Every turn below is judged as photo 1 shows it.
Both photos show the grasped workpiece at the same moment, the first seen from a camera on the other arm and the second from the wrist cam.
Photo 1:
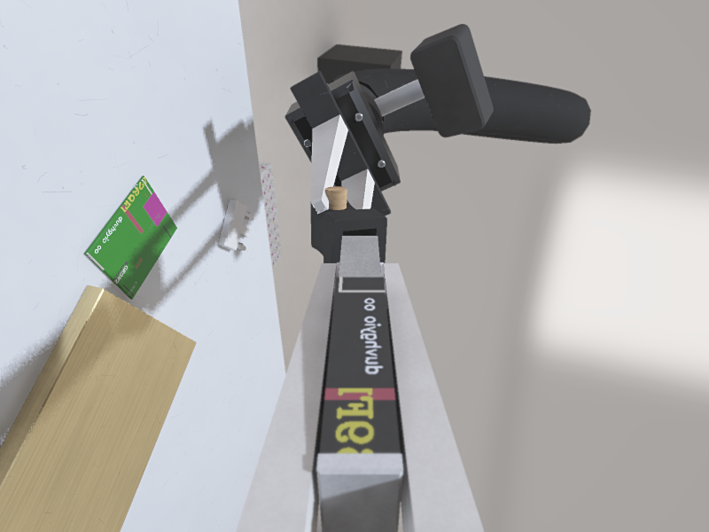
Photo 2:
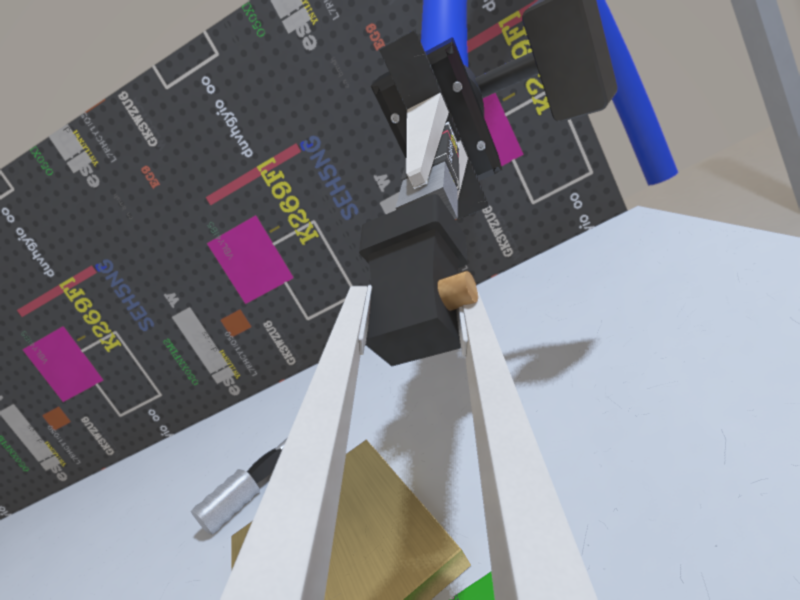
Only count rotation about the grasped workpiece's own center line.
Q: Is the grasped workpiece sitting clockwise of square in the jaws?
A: yes
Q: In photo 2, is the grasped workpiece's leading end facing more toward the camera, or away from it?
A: away
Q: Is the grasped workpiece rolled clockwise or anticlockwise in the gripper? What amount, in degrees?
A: clockwise, 29.8°
